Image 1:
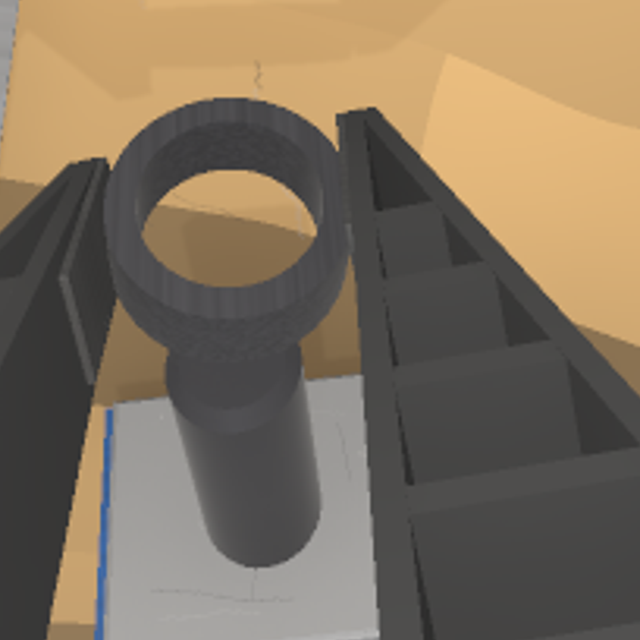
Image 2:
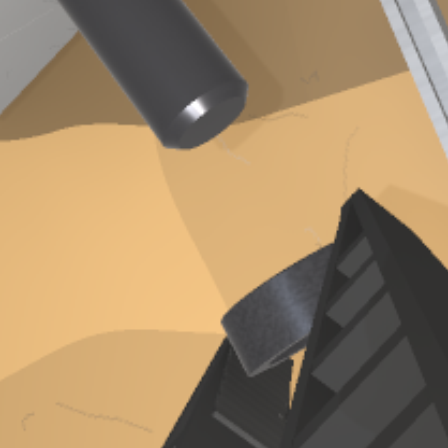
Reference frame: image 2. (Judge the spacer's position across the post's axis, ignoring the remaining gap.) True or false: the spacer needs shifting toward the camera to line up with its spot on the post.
False
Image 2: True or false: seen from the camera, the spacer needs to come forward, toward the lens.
False
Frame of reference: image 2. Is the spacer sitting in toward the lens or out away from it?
in
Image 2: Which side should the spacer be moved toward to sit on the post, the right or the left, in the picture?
right
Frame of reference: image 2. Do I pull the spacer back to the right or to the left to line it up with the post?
right
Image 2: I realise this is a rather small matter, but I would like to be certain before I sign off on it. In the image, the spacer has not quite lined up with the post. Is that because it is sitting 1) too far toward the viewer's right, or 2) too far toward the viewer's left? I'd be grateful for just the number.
2
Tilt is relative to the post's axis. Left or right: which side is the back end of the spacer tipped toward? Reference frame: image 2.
Left
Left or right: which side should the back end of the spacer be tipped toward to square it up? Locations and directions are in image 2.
Right
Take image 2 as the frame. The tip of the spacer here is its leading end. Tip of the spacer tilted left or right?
Right
